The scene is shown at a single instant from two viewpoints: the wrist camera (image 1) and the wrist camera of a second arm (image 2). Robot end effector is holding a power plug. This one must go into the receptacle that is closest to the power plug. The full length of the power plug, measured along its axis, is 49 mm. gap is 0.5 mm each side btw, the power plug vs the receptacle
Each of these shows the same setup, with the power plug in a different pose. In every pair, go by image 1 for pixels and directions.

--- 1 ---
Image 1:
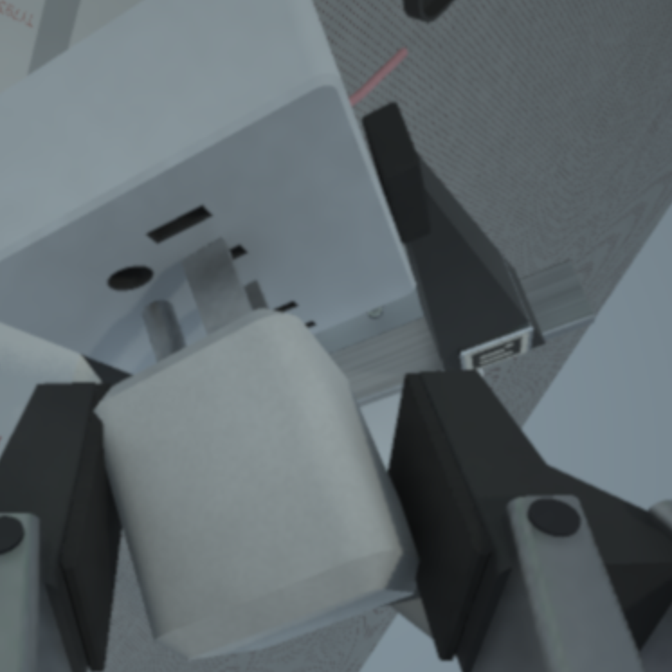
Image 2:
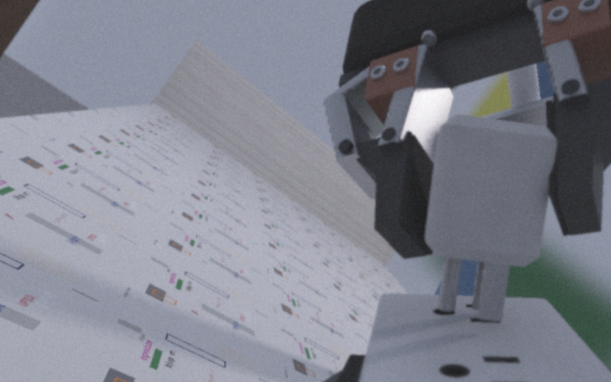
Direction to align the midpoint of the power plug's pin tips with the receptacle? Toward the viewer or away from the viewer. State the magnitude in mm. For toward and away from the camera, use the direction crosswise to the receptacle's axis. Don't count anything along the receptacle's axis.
toward, 5.9 mm
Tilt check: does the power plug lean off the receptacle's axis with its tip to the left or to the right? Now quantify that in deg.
left, 3 deg
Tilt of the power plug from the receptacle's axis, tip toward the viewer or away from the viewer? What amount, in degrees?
away, 8 deg
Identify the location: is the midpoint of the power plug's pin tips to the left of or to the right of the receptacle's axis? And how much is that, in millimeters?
right, 2.1 mm
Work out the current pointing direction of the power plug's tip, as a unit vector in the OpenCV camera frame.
[-0.31, -0.89, 0.33]
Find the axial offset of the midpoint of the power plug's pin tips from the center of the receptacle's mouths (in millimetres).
2.0 mm

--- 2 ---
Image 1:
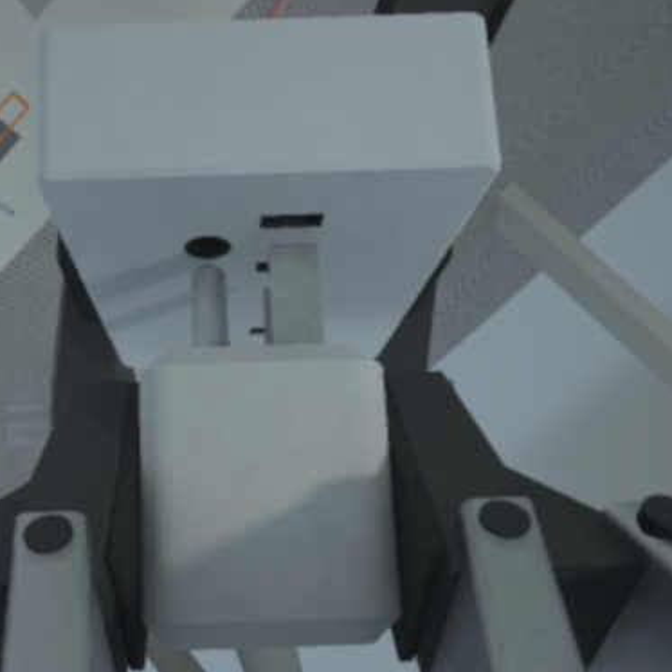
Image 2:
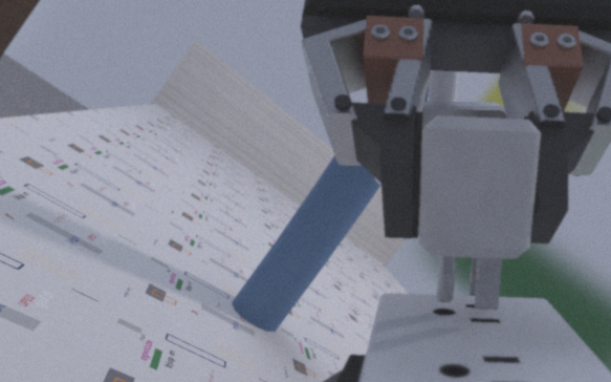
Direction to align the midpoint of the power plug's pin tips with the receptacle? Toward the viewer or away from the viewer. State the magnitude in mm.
0.0 mm
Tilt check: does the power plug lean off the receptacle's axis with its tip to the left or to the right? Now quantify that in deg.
0 deg
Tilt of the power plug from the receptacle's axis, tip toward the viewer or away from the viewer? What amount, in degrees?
0 deg
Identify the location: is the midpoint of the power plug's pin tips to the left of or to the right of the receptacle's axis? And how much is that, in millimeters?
0.0 mm
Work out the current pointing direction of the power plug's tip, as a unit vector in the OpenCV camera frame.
[-0.03, -0.98, 0.18]
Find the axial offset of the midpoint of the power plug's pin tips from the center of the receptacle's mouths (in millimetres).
3.5 mm

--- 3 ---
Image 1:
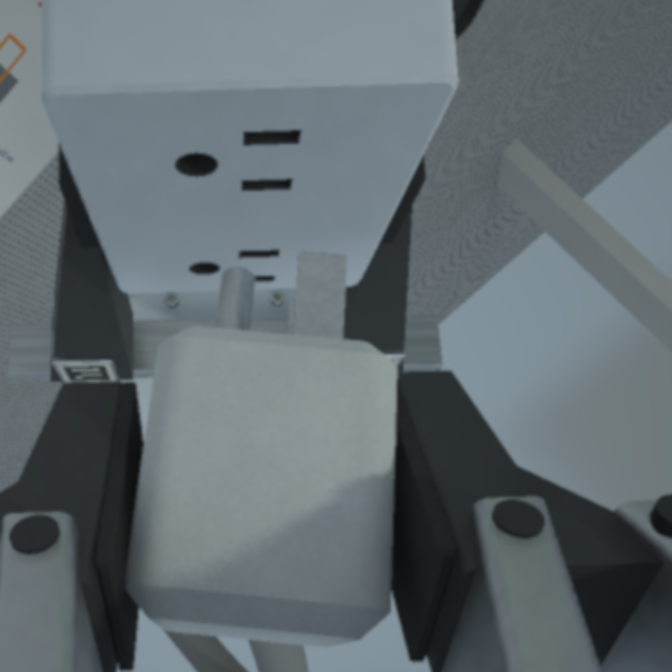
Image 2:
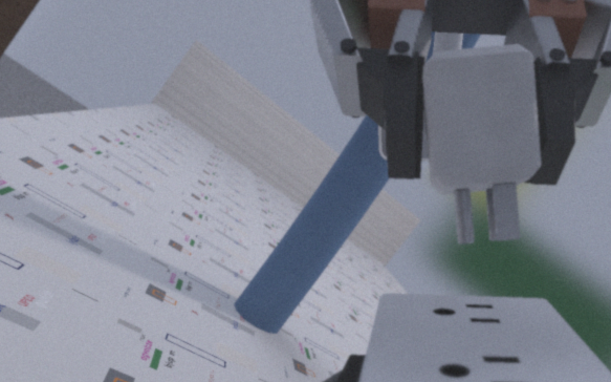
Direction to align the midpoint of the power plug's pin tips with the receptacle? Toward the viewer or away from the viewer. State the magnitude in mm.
away, 4.2 mm
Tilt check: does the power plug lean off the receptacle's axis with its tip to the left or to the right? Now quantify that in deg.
right, 7 deg
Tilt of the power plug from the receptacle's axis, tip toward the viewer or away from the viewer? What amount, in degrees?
away, 10 deg
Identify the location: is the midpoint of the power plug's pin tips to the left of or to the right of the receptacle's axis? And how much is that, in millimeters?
right, 5.9 mm
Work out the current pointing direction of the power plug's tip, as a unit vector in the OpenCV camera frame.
[0.10, -0.95, 0.29]
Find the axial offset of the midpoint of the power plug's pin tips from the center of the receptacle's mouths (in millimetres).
20.1 mm
